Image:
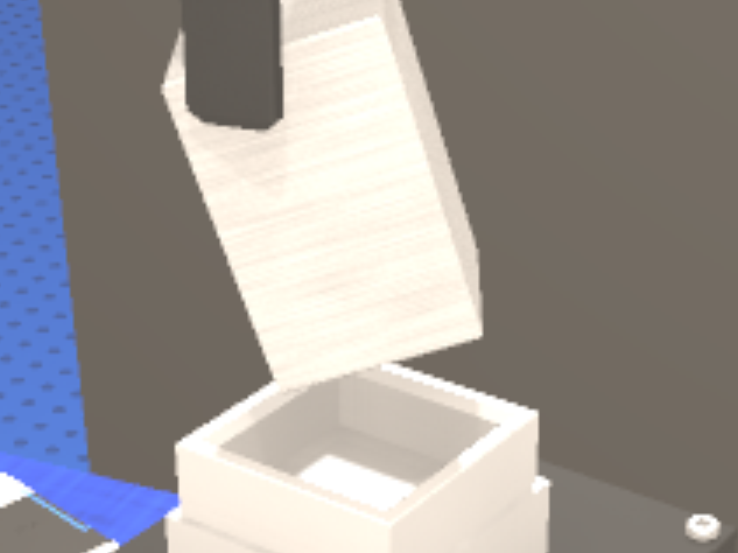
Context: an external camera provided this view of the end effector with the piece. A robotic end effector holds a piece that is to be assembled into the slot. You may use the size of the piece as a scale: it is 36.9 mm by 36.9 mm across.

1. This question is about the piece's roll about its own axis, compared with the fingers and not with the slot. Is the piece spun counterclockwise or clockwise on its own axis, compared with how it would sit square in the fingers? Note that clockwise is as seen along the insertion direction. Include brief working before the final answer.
Across its tip, its midline runs from (289, 349) to (477, 295)
Square in the fingers, that would run from (297, 333) to (472, 311)
So it's rolled about 20° counterclockwise
Answer: Counterclockwise
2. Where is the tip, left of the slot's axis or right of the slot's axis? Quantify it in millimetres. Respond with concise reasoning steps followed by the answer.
Tip at (382, 322), slot at (359, 426)
Gap along the axis ≈ 17.9 mm
Pushed straight in, it lands at (383, 410)
Its miss has a component of 24.0 px right
Scale that way ≈ 5.42 px/mm
Offset = 24.0 / 5.42 = 4.4 mm
Answer: Right, 4.4 mm
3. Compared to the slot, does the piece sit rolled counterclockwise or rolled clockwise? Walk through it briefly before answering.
Across its tip, its midline runs from (289, 349) to (477, 295)
Matched to the slot, that would run from (309, 321) to (461, 324)
So it's rolled about 35° counterclockwise
Answer: Counterclockwise
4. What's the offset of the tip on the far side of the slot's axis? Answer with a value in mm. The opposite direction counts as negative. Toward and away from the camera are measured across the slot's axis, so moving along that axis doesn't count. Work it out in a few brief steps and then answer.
Tip at (382, 322), slot at (359, 426)
Gap along the axis ≈ 17.9 mm
Pushed straight in, it lands at (383, 410)
Its miss has a component of 16.6 px away from the camera
Scale that way ≈ 2.68 px/mm
Offset = 16.6 / 2.68 = 6.2 mm
Answer: 6.2
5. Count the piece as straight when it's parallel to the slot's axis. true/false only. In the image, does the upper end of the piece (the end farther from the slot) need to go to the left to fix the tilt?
false
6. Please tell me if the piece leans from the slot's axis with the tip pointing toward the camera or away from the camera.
Toward
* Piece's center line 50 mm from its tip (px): (291, 58)
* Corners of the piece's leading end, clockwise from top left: (294, 309), (475, 256), (480, 338), (284, 393)
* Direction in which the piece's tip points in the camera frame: [0.30, 0.79, 0.54]
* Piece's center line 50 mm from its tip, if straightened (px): (381, 48)
